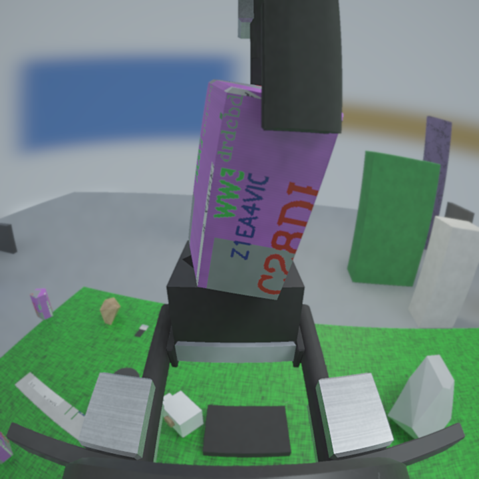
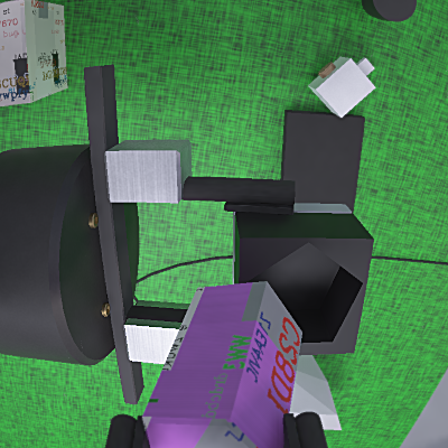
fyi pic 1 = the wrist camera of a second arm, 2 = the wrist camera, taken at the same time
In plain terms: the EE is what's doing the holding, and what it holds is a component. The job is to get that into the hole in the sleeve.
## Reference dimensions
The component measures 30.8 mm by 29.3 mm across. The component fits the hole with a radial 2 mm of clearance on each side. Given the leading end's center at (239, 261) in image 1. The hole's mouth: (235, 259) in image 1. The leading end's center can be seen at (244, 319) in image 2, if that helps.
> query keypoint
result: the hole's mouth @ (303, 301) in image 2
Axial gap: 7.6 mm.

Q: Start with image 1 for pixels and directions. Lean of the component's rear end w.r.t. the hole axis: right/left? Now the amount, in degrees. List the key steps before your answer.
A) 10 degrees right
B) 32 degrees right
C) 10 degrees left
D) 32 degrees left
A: Leading end at (239, 261)
30 mm back along its center line: (265, 156)
If it were straight, that would be at (240, 148)
The difference has a component of 23.0 px right
At about 4.35 px/mm, that's 23.0 / 4.35 = 5.3 mm
Its rear end leans asin(5.3 / 30) = 10° that way, so its leading end points left
So: A
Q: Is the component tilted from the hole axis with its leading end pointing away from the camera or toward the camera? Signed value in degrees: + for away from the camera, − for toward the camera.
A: 15
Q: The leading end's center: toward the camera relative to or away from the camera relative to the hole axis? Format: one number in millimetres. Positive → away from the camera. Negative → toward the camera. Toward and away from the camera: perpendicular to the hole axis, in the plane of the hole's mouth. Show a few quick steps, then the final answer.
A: Image 1: leading end at (239, 261), hole at (235, 259)
Image 2: leading end at (244, 319), hole at (303, 301)
Let g be the gap along the axis, d the offset away from image 1's camera, and s the offset to the right in image 1
s ≈ 1.3 mm
In image 1 it looks -0.4 mm out along the axis: 0.91 g + 0.42 d = -0.4
In image 2 it looks -16.8 mm across the axis (right is positive): 0.92 d - 0.38 s = -16.8
Solving: g = 7.7 mm, d = -17.7 mm
So: -17.7
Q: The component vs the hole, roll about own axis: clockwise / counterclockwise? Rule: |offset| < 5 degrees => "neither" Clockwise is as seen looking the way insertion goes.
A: clockwise
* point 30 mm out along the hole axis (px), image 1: (236, 171)
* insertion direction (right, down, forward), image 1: [-0.01, 0.93, 0.36]
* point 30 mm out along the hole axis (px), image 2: (325, 365)
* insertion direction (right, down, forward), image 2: [-0.04, -0.52, 0.85]
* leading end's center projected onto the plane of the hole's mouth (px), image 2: (242, 305)
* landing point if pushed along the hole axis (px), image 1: (239, 285)
